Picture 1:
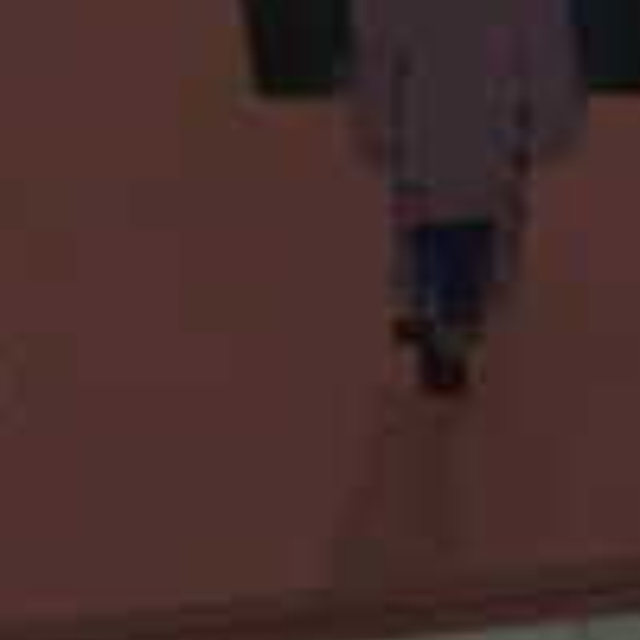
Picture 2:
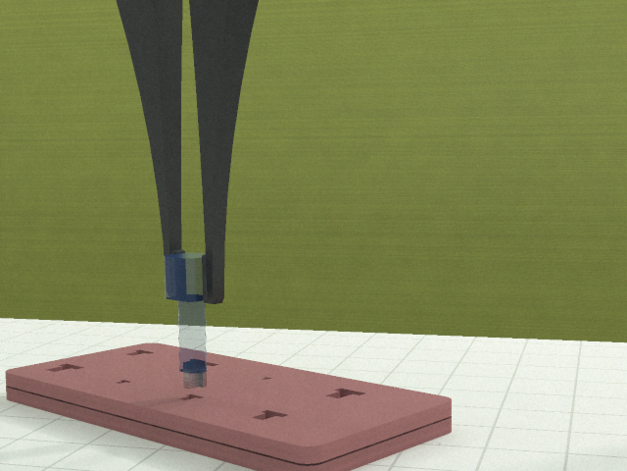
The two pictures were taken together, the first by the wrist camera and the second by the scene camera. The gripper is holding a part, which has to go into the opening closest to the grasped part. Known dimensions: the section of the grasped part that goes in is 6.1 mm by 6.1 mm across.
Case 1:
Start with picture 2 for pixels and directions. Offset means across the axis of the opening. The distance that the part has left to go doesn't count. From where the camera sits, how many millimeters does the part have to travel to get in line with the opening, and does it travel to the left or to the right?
1 mm, to the left
